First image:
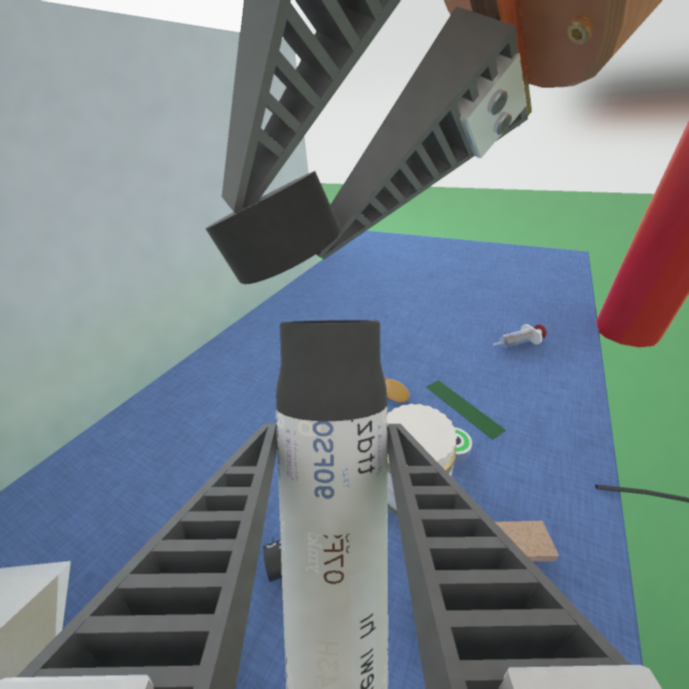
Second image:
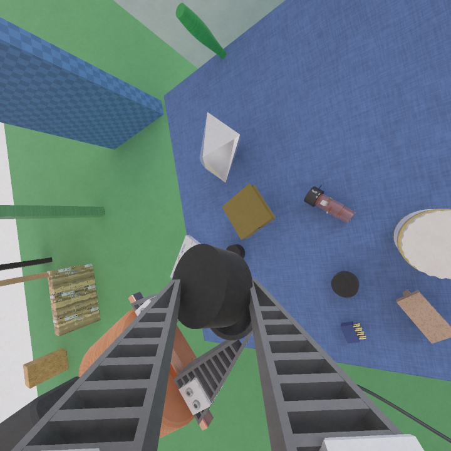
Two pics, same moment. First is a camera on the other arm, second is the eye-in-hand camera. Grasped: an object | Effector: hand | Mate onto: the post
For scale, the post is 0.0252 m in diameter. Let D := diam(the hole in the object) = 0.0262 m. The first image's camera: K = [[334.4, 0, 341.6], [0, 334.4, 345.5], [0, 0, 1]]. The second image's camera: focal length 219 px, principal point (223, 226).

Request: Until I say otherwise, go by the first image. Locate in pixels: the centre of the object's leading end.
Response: (289, 254)

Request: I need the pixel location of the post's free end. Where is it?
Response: (330, 321)

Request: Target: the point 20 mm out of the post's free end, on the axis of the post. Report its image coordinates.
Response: (328, 239)

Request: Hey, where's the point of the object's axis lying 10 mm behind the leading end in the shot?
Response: (270, 218)

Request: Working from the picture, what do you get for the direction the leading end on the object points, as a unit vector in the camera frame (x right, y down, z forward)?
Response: [0.41, 0.78, 0.47]

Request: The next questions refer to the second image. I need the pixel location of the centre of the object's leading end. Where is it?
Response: (222, 287)

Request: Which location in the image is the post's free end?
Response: (230, 311)

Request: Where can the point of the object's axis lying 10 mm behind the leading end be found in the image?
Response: (205, 284)

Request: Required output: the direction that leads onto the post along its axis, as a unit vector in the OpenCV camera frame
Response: [0.15, 0.23, 0.96]

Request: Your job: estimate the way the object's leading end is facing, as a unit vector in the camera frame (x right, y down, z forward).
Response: [0.67, 0.27, 0.70]

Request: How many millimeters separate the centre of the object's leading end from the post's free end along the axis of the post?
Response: 17.5 mm

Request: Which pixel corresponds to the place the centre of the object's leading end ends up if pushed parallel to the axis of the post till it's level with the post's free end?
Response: (228, 285)

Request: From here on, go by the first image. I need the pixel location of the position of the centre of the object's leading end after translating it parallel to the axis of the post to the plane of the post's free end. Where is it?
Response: (292, 321)

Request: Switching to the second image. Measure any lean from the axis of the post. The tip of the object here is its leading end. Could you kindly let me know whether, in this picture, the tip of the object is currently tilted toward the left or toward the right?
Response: The tip is tilted toward the right.

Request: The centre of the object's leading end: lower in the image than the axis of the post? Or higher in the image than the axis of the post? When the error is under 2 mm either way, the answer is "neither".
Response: higher

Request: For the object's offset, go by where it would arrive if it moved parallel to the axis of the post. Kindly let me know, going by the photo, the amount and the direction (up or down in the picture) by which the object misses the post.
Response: Up, 12.1 mm

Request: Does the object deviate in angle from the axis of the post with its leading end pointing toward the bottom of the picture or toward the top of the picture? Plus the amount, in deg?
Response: 6° down

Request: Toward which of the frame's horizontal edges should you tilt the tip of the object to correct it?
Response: Toward the top edge

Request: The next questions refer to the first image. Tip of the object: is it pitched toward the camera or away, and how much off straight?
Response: Away, 23°

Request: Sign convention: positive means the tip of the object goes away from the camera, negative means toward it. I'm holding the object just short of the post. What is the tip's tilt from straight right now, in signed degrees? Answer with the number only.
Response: 23
